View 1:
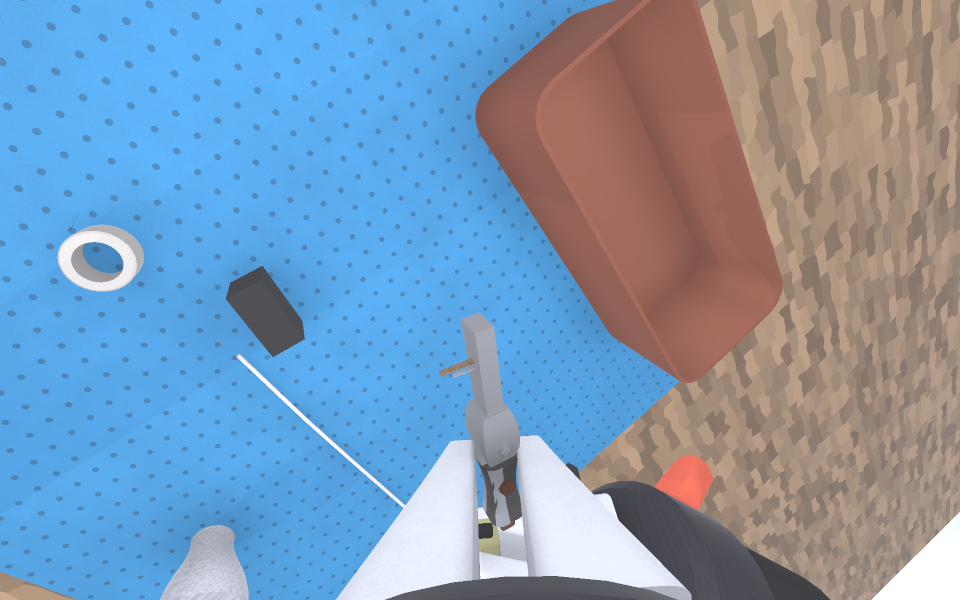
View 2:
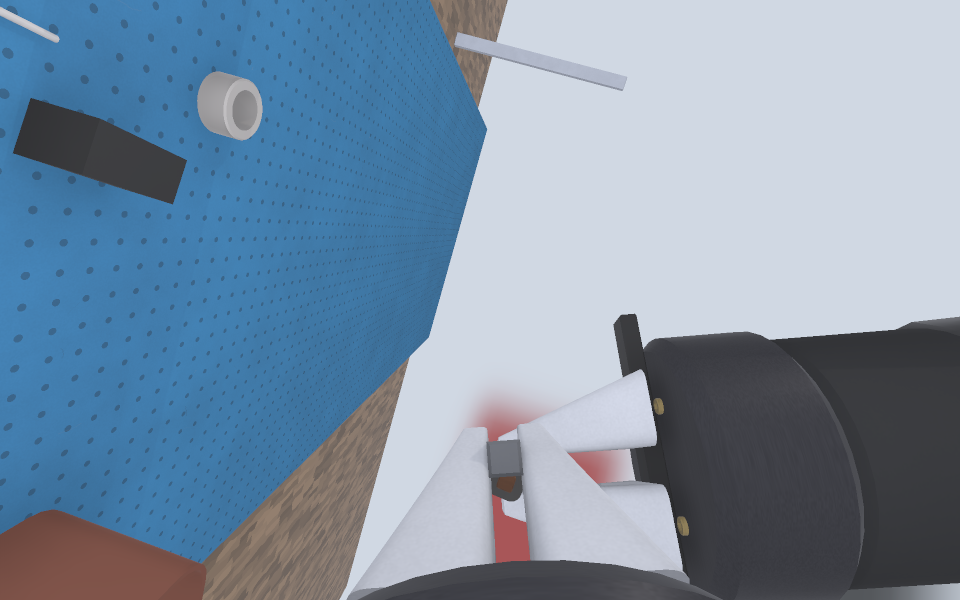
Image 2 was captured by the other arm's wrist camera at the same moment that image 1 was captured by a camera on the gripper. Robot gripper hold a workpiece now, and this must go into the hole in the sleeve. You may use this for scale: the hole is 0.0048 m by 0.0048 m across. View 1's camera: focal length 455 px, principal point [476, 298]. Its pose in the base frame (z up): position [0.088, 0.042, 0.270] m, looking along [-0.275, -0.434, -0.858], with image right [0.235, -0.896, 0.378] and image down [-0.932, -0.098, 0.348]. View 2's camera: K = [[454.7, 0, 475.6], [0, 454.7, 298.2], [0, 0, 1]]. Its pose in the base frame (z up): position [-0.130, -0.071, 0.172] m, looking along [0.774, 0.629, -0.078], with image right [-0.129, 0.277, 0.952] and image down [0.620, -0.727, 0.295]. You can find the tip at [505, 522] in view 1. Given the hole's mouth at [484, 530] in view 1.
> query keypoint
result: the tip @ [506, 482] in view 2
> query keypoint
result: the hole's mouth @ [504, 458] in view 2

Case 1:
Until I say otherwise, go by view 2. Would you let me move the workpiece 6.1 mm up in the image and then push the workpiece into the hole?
Not yet. Swing the workpiece's back end 2° down in the image, pivoting on its tip. Turn it 25° clockwise, as seen from its back end. Then make that move, and push it straight in.
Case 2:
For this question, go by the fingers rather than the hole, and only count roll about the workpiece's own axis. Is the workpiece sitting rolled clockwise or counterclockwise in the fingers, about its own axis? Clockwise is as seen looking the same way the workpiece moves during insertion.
counterclockwise
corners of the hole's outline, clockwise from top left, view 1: [476, 523], [492, 522], [493, 537], [476, 539]
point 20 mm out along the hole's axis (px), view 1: [479, 483]
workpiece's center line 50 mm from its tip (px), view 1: [486, 388]
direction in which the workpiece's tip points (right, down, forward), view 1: [0.12, 0.86, 0.50]
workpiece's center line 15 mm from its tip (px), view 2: [506, 477]
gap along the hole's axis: 2.7 mm
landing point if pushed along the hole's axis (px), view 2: [506, 482]
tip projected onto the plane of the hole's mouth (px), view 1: [506, 528]
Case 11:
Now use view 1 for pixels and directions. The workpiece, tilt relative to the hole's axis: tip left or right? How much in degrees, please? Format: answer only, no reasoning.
right, 2°
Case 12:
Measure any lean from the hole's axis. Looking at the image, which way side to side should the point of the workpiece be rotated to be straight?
Left
